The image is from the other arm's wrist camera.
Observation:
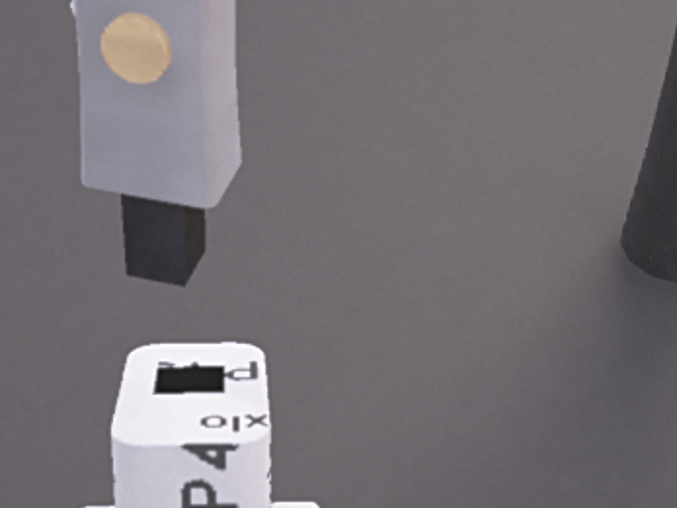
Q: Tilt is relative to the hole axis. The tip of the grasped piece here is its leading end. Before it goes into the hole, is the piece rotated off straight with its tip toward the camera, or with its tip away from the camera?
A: It's rotated with its tip away from the camera.
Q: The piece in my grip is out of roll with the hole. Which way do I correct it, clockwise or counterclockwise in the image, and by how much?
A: Counterclockwise, by 17.4°.
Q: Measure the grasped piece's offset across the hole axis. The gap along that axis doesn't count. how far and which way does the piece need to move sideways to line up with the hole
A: 2 mm right
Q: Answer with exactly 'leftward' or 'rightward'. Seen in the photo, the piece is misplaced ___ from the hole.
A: leftward
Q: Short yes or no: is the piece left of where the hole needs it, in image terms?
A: Yes
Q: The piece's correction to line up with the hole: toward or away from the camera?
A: Toward
